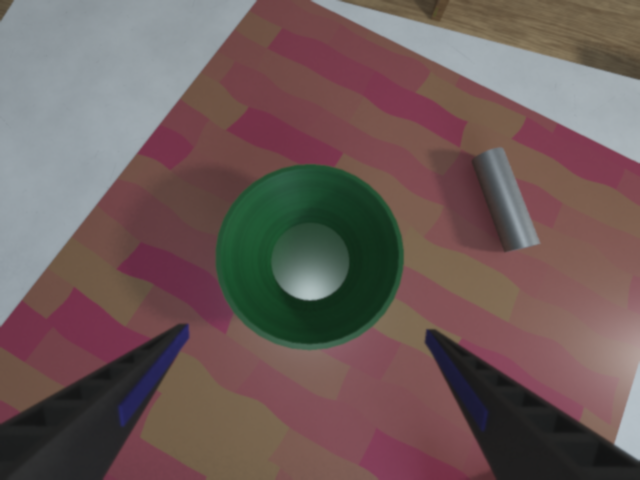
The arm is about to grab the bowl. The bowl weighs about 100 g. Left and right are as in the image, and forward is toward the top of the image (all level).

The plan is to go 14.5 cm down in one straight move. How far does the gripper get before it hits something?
About 9.0 cm
